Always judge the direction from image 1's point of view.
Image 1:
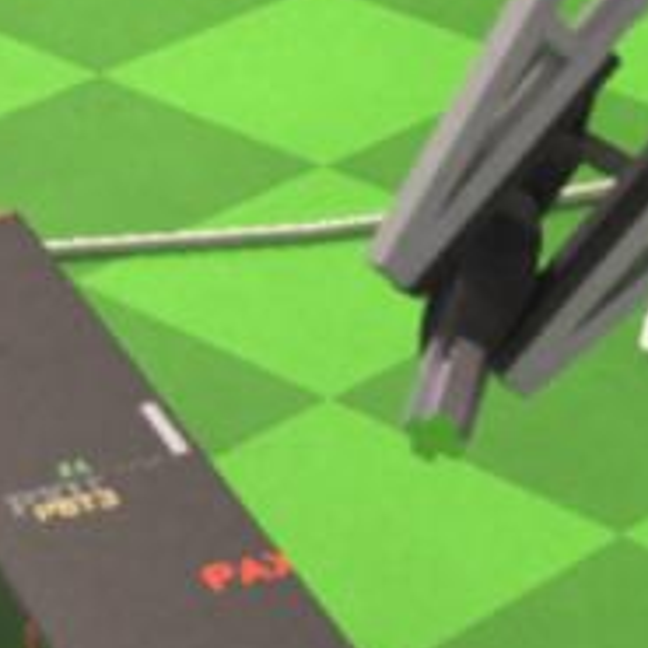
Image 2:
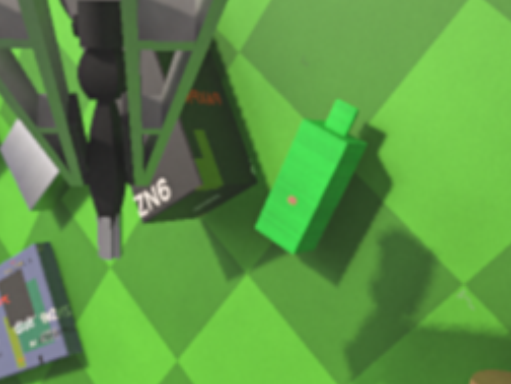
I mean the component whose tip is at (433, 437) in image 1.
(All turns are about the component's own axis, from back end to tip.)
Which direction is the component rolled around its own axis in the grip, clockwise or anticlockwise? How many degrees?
anticlockwise, 15.9°
